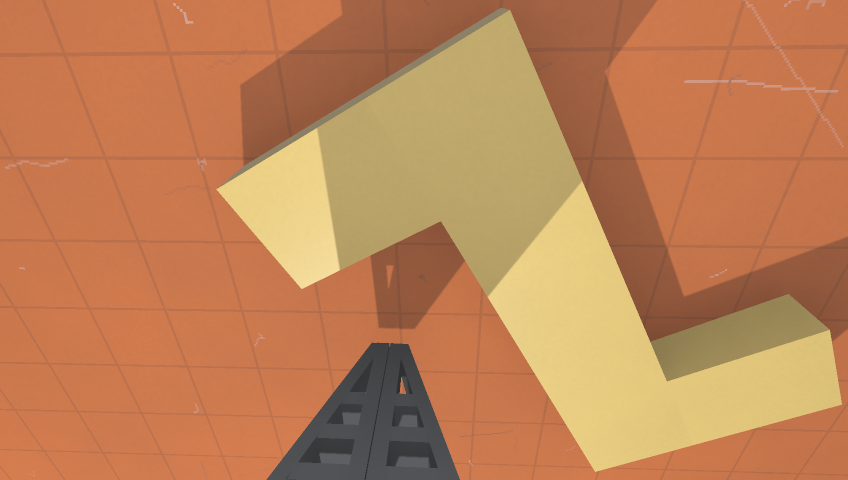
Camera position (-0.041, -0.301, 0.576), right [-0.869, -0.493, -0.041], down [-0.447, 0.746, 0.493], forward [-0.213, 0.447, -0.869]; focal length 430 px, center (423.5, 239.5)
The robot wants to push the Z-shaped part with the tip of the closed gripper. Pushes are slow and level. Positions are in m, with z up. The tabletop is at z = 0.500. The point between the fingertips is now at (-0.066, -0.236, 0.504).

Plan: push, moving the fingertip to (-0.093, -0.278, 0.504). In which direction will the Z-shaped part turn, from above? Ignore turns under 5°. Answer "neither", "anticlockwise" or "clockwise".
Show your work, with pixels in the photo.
The push goes from (390, 349) to (612, 266).
In the photo, it goes mostly right.
The center of mass is at (558, 291). Projected to the push's height, it's at (556, 287).
The push's line passes through the center of mass.
Pushing right, through the center of mass, slides it with almost no turn.
Answer: neither
